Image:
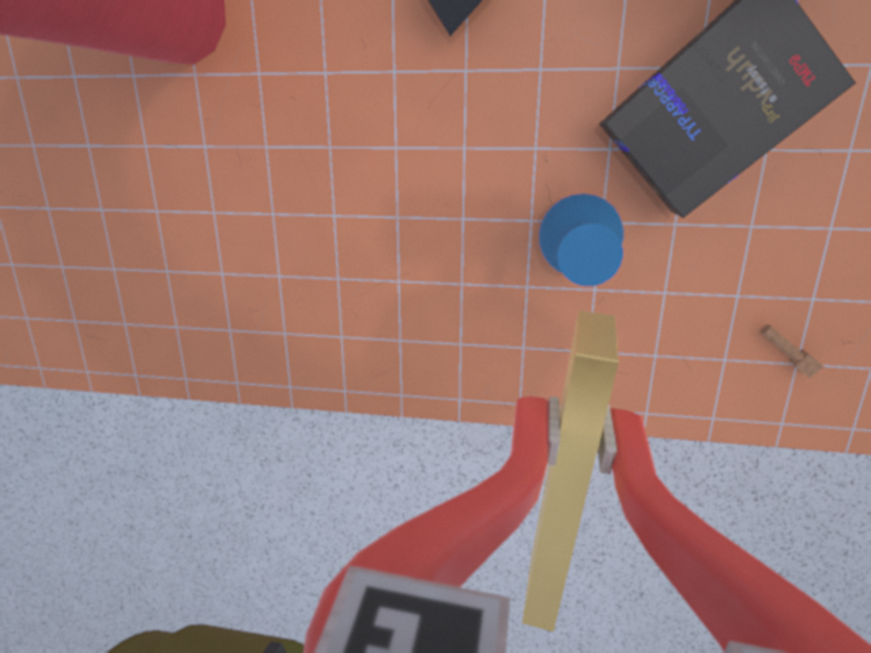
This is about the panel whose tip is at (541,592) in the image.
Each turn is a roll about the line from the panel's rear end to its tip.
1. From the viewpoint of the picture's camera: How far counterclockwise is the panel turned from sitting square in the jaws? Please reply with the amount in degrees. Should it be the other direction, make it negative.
-4
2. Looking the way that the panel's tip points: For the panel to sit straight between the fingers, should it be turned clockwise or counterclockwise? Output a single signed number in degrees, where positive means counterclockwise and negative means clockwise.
4
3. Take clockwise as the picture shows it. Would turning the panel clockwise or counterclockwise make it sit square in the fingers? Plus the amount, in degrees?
Counterclockwise, 4°
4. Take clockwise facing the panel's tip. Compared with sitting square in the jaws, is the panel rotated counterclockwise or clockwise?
Counterclockwise
